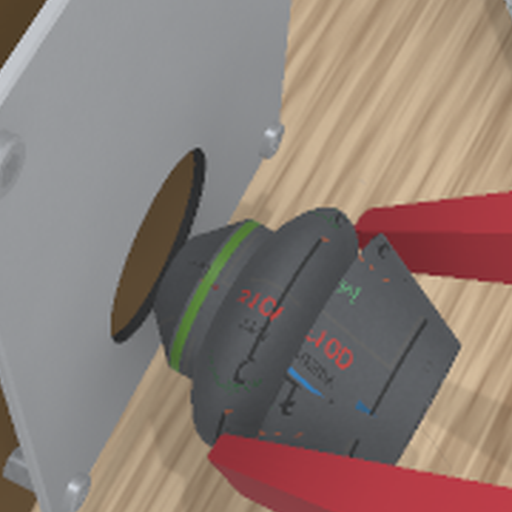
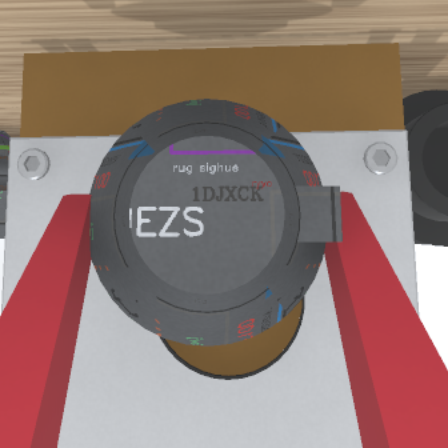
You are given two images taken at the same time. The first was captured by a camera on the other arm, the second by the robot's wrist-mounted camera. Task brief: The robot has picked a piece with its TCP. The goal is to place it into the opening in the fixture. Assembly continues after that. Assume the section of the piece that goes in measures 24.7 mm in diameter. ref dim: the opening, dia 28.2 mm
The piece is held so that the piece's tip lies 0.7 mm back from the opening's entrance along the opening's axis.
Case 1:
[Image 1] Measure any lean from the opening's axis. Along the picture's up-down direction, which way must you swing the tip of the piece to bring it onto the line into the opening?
Downward
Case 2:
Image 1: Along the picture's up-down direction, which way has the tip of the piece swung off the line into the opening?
Upward
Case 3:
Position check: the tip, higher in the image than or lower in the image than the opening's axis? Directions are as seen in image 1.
Lower
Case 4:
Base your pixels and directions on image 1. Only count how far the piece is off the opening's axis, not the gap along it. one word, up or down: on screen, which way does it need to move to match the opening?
up
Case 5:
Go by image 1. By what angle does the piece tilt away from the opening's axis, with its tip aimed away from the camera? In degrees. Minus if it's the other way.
1
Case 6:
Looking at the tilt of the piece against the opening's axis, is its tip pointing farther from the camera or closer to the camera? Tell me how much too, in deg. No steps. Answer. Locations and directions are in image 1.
1 degree farther
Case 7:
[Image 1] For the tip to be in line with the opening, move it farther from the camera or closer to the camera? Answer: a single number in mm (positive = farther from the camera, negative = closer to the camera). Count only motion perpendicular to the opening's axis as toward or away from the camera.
-13.9
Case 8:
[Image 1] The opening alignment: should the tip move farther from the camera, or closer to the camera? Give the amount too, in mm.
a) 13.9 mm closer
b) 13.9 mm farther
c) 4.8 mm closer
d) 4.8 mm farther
a
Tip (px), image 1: (176, 274)
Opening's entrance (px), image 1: (159, 247)
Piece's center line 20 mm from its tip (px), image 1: (295, 340)
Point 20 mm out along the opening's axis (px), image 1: (292, 304)
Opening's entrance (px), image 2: (226, 296)
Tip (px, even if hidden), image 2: (207, 222)
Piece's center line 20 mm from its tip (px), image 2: (207, 218)
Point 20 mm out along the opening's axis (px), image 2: (219, 308)
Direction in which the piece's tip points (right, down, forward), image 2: [-0.01, 0.24, 0.97]
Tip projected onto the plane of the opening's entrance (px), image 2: (207, 222)
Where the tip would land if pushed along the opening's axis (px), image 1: (172, 272)
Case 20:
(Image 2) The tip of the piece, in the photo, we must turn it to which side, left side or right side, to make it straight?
right
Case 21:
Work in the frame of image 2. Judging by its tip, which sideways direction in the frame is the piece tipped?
Left
